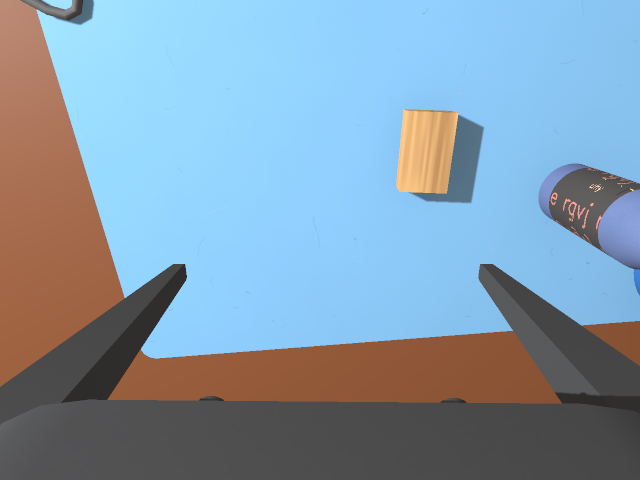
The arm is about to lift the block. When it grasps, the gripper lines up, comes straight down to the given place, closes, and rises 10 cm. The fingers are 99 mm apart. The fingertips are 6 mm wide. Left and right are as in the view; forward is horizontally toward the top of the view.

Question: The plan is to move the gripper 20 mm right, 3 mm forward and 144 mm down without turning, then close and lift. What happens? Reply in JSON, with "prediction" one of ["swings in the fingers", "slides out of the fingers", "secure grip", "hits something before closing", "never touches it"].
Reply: {"prediction": "hits something before closing"}
